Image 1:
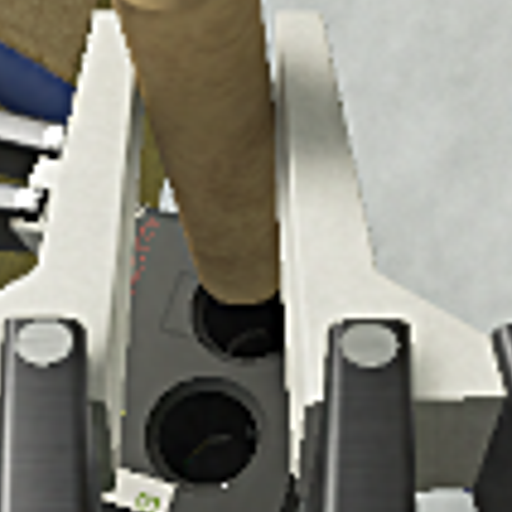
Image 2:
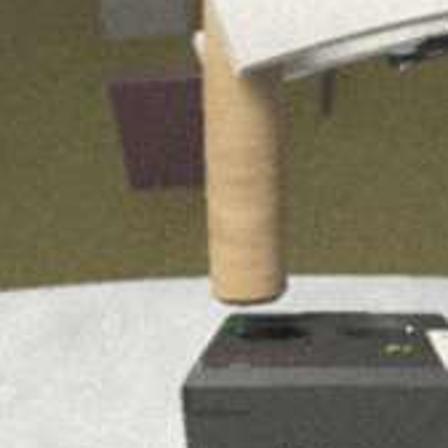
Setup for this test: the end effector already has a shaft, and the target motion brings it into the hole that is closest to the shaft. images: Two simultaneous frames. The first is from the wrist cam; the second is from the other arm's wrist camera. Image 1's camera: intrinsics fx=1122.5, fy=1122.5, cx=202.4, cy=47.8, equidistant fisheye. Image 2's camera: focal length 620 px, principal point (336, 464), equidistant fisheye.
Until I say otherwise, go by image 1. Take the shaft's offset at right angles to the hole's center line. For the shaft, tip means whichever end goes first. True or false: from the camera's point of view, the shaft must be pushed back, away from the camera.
False
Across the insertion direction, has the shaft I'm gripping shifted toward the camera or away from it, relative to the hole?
It has shifted away from the camera.
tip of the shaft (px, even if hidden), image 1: (244, 264)
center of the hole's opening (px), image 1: (249, 309)
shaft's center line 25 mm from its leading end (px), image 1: (229, 191)
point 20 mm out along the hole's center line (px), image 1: (238, 259)
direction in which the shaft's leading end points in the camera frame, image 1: [0.12, 0.56, 0.82]
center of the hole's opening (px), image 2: (276, 328)
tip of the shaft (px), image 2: (250, 300)
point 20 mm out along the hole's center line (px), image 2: (273, 229)
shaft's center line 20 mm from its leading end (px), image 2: (246, 198)
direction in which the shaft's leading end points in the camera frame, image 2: [0.00, 0.89, 0.46]
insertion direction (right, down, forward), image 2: [0.00, 0.89, 0.46]
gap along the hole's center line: 6 mm
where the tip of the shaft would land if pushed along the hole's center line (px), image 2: (251, 331)
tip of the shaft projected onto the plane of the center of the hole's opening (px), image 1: (247, 279)
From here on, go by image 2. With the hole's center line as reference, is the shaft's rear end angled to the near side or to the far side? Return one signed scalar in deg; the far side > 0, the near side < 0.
0
